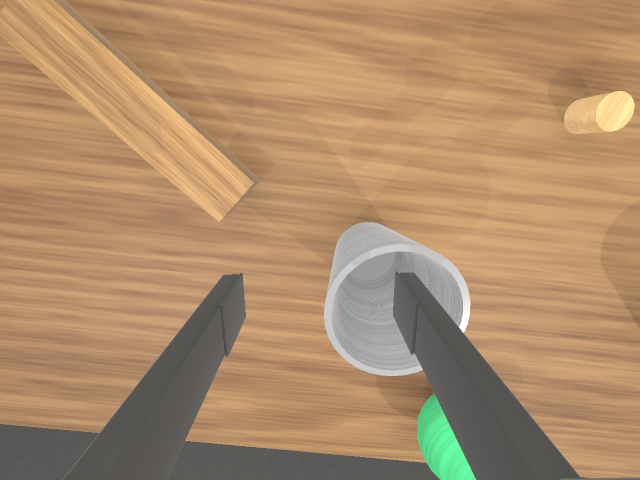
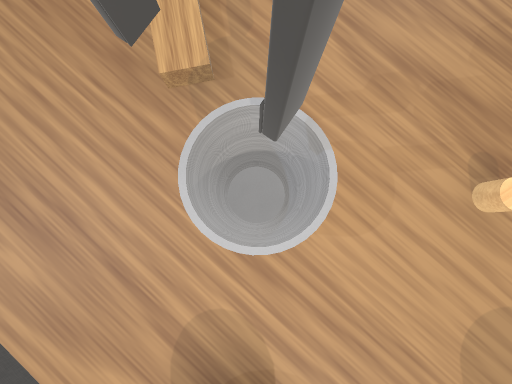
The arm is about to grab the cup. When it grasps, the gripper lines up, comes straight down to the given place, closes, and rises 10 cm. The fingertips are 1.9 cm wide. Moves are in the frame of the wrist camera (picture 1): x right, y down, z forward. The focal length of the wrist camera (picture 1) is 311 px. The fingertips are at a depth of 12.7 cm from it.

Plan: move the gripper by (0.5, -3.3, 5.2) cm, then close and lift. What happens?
A finger hits the cup on the way in.

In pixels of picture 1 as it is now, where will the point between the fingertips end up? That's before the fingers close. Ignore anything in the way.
(328, 221)

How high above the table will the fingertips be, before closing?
5.8 cm
